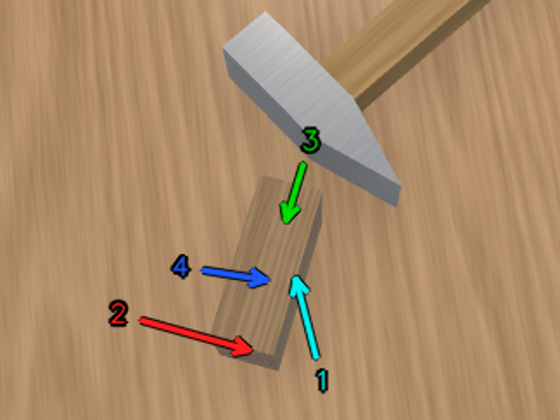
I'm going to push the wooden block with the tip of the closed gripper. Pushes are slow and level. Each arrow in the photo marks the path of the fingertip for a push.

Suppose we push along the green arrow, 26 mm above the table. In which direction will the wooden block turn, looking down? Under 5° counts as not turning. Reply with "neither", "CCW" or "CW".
neither
